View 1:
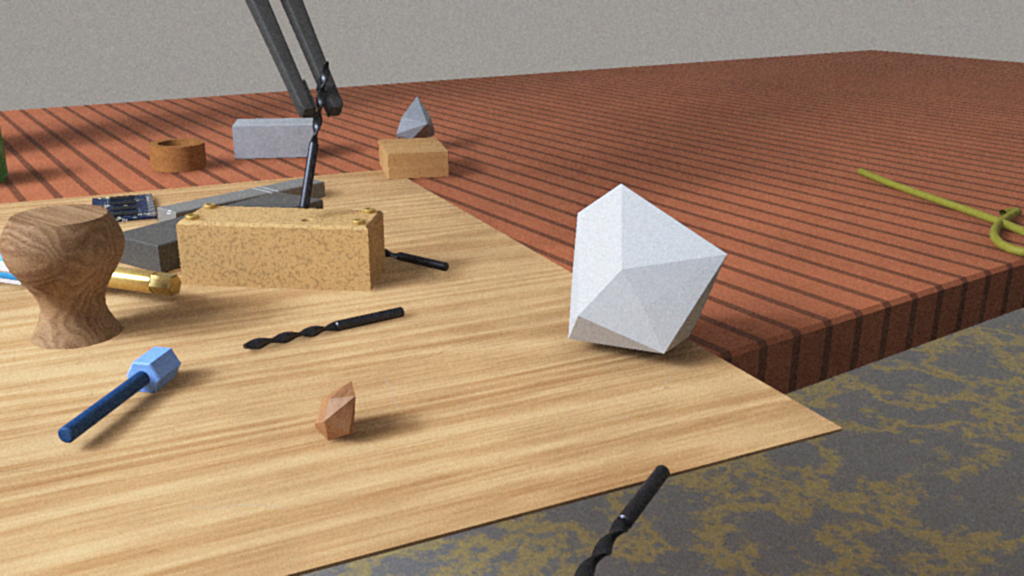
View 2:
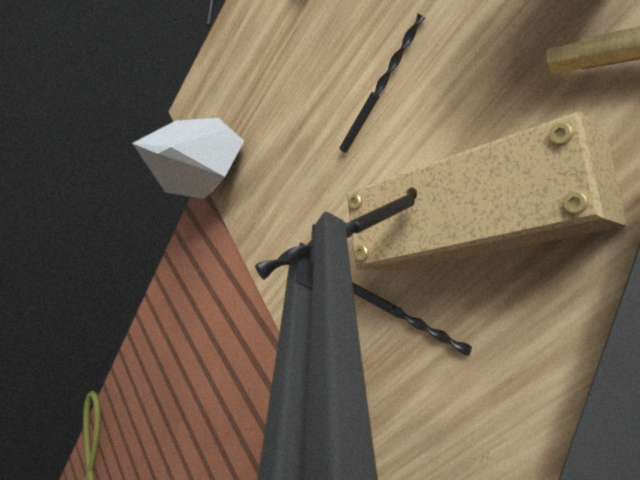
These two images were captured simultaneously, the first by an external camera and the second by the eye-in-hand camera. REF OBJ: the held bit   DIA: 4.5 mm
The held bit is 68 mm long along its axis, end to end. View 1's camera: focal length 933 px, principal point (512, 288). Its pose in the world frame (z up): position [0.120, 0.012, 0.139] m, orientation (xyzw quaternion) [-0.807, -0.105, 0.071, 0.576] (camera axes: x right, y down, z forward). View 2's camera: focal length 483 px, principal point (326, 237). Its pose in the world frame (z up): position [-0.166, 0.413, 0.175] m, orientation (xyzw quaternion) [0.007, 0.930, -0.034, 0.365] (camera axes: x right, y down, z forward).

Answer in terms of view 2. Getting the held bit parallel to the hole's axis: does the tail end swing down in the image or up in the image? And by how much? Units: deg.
Up, 22 deg
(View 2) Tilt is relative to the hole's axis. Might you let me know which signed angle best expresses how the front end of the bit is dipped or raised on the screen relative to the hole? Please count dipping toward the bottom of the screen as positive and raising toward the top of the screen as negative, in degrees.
-22°
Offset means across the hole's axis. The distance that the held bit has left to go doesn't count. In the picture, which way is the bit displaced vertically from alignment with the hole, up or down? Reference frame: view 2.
Down
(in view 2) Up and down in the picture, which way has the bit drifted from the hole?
Down
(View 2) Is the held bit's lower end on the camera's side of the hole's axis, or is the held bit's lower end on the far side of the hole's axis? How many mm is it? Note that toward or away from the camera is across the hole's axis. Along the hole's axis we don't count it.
Camera's side, 3 mm
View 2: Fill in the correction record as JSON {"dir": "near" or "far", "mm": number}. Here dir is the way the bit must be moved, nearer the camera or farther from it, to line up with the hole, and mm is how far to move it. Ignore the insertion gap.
{"dir": "far", "mm": 3}
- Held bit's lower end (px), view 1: (304, 208)
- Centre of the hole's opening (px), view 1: (307, 220)
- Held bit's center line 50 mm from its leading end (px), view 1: (320, 100)
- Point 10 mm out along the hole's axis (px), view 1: (305, 198)
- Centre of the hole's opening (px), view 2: (410, 194)
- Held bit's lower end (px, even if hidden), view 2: (410, 200)
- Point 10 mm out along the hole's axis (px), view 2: (394, 190)
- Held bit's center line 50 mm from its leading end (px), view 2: (308, 248)
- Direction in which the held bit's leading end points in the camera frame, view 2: [0.67, -0.32, 0.67]
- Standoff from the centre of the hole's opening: 5 mm
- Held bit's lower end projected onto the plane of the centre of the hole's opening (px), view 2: (417, 201)
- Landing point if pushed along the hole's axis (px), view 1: (304, 218)
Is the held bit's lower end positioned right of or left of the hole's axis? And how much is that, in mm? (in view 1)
Left, 1 mm
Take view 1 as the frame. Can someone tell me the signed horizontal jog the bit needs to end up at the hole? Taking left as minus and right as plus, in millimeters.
+1 mm
